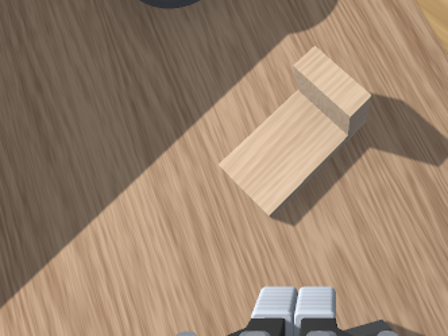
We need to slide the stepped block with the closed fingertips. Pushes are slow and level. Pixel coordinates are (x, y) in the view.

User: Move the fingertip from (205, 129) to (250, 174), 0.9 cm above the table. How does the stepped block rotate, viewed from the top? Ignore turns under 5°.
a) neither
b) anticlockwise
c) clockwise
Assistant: b
